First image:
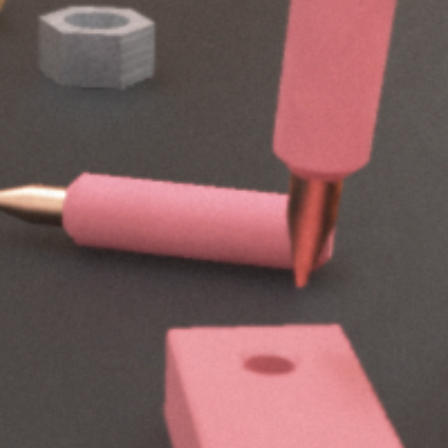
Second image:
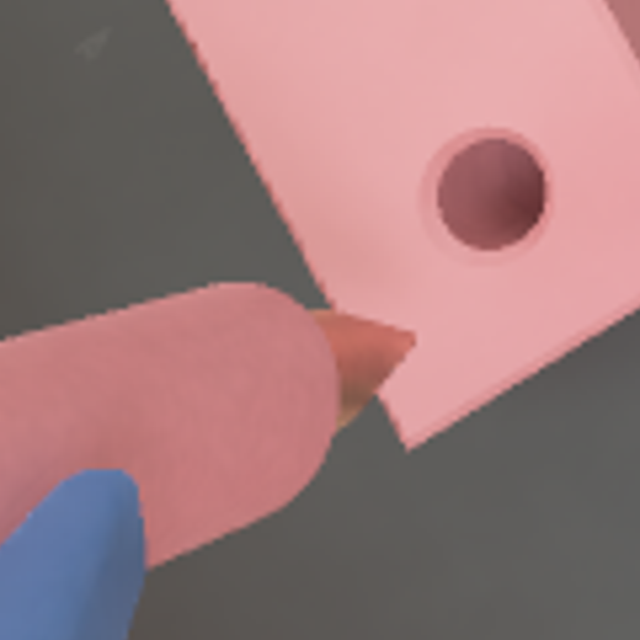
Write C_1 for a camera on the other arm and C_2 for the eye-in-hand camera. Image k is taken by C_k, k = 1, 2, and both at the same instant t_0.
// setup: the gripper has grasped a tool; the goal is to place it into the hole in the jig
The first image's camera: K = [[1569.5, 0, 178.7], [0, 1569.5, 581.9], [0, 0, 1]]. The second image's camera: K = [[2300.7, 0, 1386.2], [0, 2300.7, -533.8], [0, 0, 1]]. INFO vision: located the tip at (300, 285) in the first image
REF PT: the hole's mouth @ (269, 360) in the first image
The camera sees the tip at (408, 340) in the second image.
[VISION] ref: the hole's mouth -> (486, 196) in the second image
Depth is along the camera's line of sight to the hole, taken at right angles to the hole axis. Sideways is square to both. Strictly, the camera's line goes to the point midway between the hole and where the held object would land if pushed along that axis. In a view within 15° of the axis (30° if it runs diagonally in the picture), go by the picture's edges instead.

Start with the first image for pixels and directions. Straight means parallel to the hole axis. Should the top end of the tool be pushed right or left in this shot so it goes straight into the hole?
Left.
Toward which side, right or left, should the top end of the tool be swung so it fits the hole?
left
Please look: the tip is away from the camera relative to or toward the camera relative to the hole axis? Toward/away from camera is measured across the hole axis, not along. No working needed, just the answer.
Away
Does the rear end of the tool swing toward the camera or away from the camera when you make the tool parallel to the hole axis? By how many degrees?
Away, 5.5 degrees
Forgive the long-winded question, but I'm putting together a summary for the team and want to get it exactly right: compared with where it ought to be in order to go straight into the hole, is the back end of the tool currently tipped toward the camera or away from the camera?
Toward
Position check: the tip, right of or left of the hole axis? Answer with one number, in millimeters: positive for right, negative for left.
+3
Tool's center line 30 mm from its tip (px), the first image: (340, 17)
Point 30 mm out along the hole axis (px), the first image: (289, 89)
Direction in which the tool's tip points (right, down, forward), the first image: [-0.08, 0.77, 0.63]
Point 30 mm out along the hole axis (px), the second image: (204, 335)
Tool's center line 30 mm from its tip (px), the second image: (14, 478)
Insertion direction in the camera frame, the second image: [0.00, 0.12, 0.99]
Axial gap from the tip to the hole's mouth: 7 mm
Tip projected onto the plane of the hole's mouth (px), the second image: (463, 307)
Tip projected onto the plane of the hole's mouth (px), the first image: (296, 342)
